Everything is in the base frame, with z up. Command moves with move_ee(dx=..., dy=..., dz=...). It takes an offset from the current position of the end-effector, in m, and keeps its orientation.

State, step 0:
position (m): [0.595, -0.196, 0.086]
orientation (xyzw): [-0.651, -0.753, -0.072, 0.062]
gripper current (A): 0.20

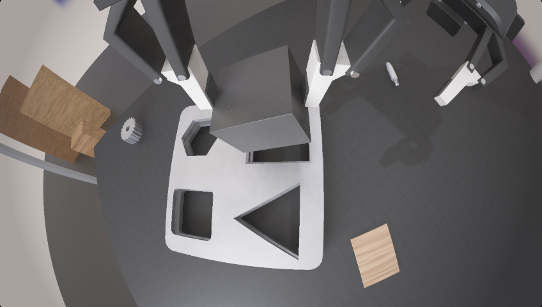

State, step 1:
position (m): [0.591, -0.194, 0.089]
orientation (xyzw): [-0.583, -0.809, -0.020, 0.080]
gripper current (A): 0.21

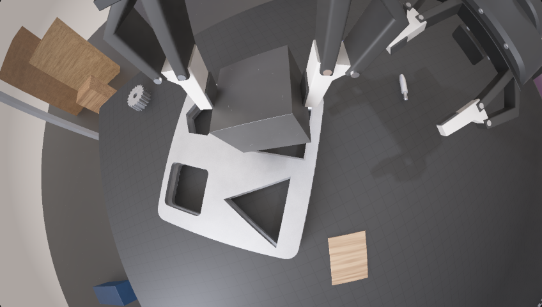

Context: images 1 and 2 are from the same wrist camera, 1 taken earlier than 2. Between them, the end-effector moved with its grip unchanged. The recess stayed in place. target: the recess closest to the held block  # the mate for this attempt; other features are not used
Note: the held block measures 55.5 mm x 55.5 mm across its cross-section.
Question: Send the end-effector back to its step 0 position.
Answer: move_ee(dx=0.004, dy=-0.002, dz=-0.003)
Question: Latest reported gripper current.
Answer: 0.21 A
